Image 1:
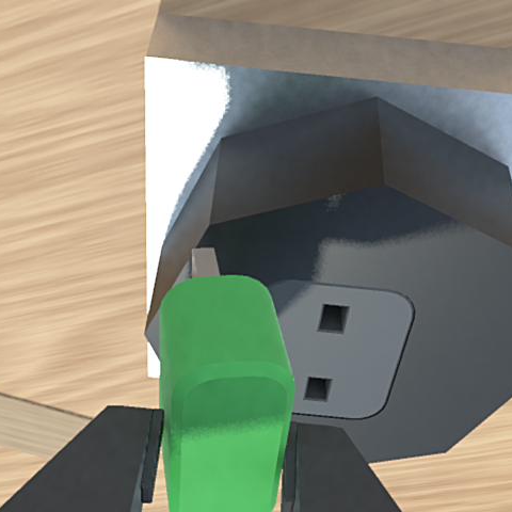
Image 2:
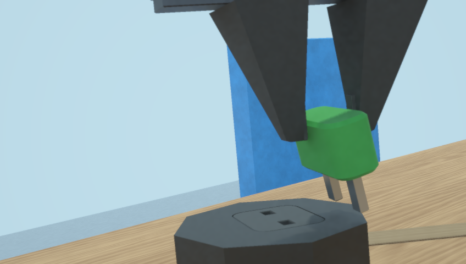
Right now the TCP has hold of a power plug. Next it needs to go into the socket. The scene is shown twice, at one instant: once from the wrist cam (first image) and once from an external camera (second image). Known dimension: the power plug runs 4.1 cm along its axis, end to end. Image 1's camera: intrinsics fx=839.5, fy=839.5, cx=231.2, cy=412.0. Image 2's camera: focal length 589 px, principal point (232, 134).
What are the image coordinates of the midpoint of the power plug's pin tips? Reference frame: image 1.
(200, 305)
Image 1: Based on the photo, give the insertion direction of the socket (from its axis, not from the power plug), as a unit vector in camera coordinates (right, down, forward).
[0.07, -0.76, 0.65]
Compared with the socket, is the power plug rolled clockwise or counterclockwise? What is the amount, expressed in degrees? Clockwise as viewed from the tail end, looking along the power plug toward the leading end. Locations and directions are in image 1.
counterclockwise, 0.1°
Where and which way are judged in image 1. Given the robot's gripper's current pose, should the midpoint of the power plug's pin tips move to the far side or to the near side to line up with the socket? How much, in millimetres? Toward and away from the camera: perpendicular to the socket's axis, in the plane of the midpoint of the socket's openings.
far side, 16.8 mm
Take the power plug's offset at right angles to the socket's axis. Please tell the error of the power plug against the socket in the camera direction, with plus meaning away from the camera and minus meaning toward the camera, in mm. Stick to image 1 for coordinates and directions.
-16.8 mm
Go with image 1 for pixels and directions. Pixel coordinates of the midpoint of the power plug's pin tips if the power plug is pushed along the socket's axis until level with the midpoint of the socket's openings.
(202, 290)
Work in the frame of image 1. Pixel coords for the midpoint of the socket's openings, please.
(325, 355)
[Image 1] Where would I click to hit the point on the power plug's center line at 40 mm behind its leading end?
(228, 458)
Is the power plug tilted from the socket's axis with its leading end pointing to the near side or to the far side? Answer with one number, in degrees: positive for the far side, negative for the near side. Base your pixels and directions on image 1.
+2.3
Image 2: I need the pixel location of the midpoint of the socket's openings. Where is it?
(276, 217)
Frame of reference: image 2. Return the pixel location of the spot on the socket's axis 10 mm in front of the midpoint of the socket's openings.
(274, 195)
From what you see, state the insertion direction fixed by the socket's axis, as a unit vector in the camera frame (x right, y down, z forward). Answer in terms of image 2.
[0.09, 0.99, 0.09]
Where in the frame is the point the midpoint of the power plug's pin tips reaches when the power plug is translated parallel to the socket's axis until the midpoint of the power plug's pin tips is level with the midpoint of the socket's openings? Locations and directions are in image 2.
(348, 214)
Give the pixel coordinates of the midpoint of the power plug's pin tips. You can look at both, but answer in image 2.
(348, 204)
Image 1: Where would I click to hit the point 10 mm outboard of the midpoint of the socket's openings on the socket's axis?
(325, 390)
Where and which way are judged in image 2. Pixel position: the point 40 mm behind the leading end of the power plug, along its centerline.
(325, 116)
